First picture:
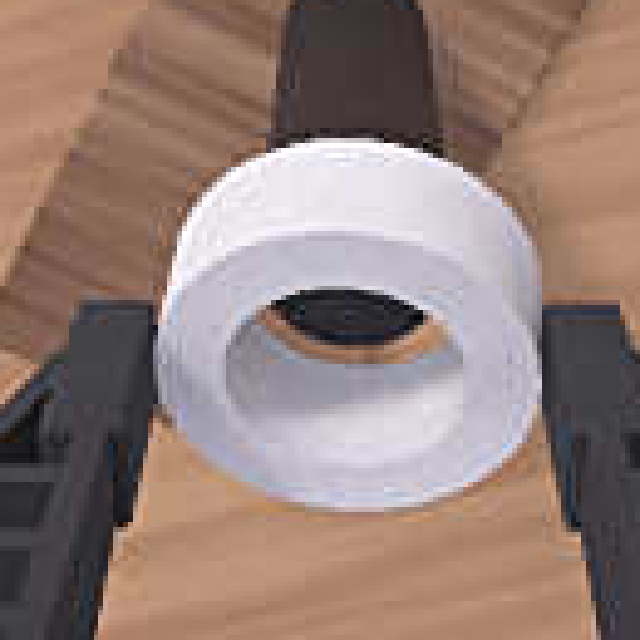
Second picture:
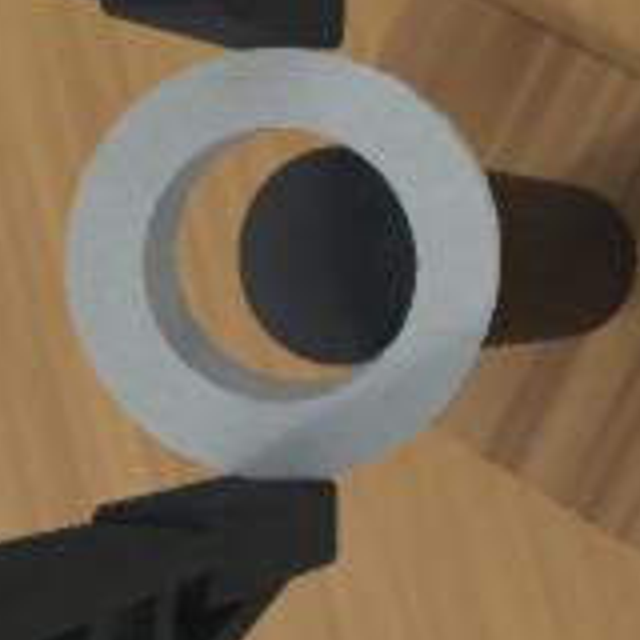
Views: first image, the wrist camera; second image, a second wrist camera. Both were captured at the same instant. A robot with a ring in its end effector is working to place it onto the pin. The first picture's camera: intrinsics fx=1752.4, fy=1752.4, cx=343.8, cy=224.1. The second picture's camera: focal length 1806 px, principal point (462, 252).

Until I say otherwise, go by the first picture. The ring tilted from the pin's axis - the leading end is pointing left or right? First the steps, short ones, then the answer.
Leading end at (356, 283)
10 mm back along its center line: (346, 369)
If it were straight, that would be at (357, 339)
The difference has a component of 10.5 px left
At about 13.07 px/mm, that's 10.5 / 13.07 = 0.8 mm
Its rear end leans asin(0.8 / 10) = 5° that way, so its leading end points right
So: Right

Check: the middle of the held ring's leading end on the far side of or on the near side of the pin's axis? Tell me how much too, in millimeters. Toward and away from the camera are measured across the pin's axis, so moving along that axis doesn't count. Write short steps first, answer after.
The first picture: leading end at (356, 283), pin at (355, 257)
The second picture: leading end at (301, 254), pin at (337, 255)
Let g be the gap along the axis, d the offset away from the first picture's camera, and s the offset to the right in the first picture
s ≈ 0.1 mm
In the first picture it looks 2.1 mm out along the axis: 0.41 g + 0.91 d = 2.1
In the second picture it looks 2.6 mm out along the axis: 0.39 g - 0.92 d + 0.02 s = 2.6
Solving: g = 5.9 mm, d = -0.3 mm
So: 0.3 mm to the near side

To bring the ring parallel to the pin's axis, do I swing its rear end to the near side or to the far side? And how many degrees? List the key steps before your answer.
If it were straight, the ring would be seen about 25° from end-on
It's seen about 42° from end-on
Its rear end leans 42 - 25 = 17° to the far side, so its leading end points to the near side
So: 17° to the near side
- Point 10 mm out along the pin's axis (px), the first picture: (356, 309)
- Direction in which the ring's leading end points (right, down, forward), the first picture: [0.08, -0.64, 0.77]
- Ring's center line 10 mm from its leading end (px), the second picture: (281, 264)
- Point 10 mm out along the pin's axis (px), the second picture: (282, 254)
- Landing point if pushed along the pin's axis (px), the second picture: (333, 254)
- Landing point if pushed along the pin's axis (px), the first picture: (356, 253)

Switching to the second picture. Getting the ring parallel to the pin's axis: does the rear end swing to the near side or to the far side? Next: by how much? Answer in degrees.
16° to the far side

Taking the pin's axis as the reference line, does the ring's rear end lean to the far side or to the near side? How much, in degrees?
16° to the near side
